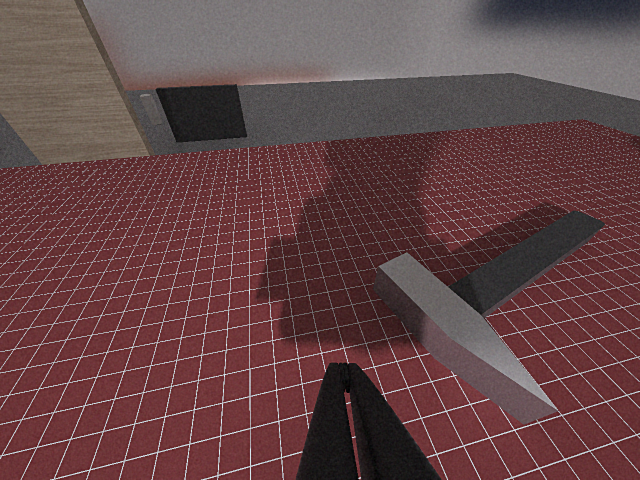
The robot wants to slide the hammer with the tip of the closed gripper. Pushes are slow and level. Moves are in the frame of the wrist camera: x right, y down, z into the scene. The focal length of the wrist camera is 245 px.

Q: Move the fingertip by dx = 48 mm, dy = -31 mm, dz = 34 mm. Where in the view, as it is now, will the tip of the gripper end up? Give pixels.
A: (414, 289)

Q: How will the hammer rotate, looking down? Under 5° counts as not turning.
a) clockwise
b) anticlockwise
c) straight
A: a

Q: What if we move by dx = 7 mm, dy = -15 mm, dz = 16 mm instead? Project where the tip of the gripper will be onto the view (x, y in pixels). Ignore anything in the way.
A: (352, 325)
